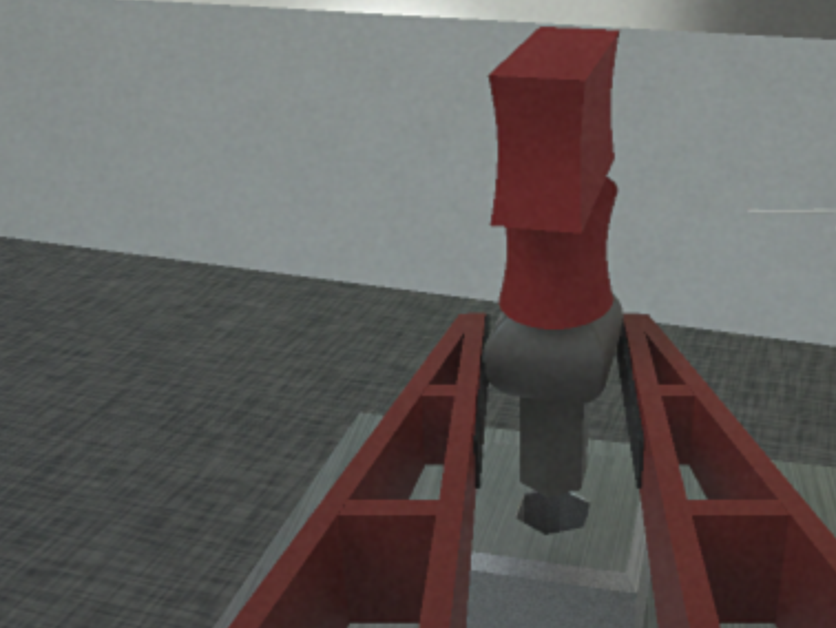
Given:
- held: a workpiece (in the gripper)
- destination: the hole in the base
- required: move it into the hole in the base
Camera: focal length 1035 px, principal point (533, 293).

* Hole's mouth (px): (553, 509)
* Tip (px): (553, 476)
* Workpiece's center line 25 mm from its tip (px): (555, 322)
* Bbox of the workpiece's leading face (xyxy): [521, 458, 584, 496]
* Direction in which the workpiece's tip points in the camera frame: [0.00, 0.91, 0.42]
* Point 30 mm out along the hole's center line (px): (555, 335)
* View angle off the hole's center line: 53.1°
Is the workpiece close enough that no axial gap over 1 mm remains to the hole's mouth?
No
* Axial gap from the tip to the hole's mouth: 9.8 mm
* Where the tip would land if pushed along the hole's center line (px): (552, 531)
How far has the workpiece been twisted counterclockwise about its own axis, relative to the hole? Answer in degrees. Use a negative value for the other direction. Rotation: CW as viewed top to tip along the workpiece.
0.0
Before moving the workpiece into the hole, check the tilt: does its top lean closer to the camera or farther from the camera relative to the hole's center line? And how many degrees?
0.1° farther
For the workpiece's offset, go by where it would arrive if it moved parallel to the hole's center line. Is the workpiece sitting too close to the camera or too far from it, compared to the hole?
Too close
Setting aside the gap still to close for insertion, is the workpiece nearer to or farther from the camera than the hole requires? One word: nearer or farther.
nearer
